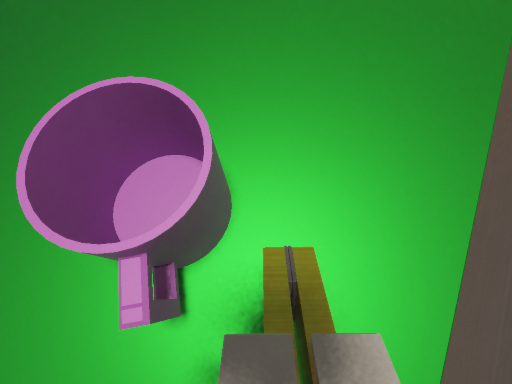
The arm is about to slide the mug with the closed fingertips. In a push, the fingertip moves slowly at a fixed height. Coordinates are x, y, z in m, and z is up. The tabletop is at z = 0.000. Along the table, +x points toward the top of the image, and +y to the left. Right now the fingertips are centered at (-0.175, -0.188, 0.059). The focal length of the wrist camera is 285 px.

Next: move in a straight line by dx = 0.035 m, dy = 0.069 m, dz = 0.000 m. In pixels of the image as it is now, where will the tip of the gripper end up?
(139, 188)

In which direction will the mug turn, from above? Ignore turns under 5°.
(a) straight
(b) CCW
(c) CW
a
